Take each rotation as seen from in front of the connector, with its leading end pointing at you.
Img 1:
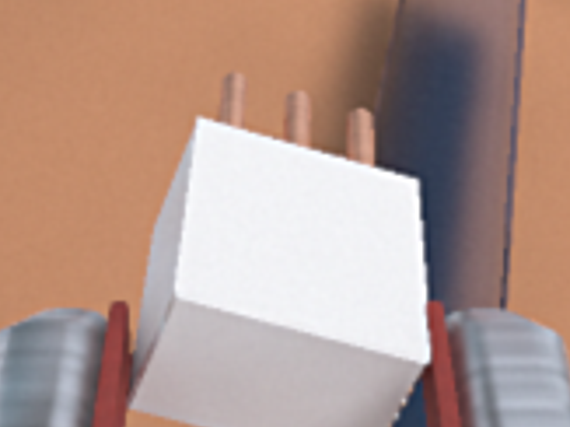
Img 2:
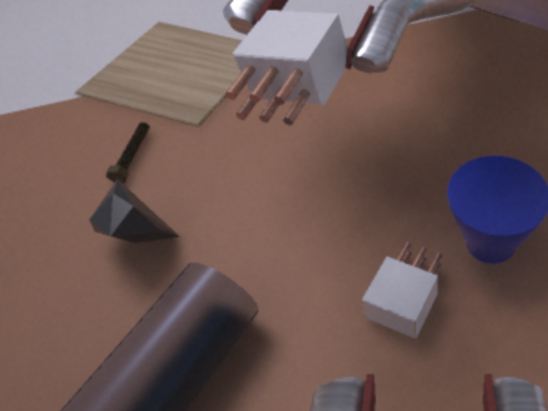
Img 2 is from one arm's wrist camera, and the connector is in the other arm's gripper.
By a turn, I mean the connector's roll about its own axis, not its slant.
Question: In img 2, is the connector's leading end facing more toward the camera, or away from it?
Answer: toward

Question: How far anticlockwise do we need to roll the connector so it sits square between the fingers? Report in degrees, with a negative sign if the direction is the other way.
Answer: -19
